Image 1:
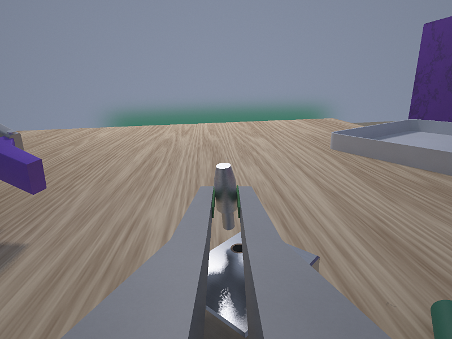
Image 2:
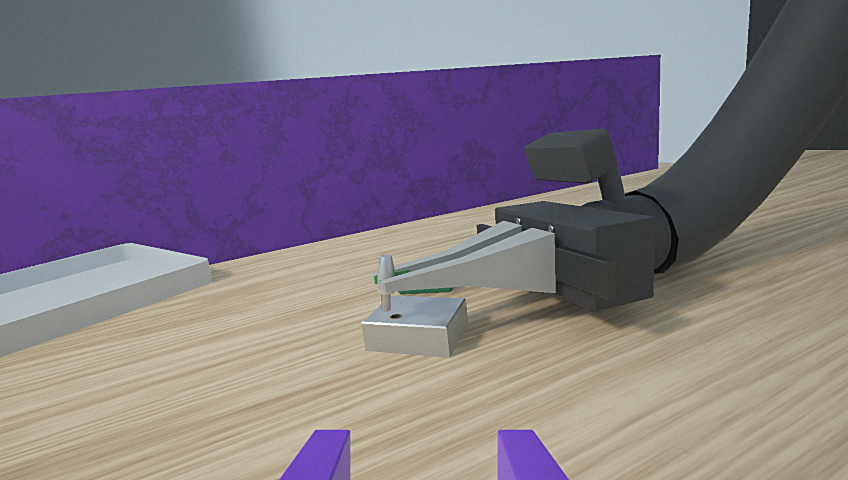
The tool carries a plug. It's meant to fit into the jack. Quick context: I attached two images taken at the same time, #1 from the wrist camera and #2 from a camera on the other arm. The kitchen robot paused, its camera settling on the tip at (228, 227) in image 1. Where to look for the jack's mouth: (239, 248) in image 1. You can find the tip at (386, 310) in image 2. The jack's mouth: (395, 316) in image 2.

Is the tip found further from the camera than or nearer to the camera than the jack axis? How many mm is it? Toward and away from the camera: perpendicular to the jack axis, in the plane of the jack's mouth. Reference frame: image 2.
Nearer, 5.7 mm
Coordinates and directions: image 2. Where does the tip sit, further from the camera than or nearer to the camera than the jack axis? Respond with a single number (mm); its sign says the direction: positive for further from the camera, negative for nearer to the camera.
-5.7
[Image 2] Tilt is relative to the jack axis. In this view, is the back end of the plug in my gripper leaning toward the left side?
No
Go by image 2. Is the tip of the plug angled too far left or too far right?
Too far left
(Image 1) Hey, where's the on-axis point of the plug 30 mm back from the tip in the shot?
(223, 169)
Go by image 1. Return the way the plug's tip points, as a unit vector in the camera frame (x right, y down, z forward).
[0.08, 0.91, 0.41]
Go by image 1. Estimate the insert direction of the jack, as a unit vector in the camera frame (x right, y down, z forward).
[0.03, 0.95, 0.30]
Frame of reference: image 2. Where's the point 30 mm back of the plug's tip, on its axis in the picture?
(386, 258)
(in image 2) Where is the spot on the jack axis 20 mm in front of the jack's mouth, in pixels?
(391, 283)
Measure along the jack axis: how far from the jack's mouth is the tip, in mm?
7.2 mm
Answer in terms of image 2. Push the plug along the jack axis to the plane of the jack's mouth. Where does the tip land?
(387, 321)
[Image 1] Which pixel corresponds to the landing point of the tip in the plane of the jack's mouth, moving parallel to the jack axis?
(229, 241)
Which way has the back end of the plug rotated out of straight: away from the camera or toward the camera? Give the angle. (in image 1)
Toward the camera, 7°
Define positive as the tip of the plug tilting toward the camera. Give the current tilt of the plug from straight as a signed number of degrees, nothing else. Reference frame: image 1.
-7
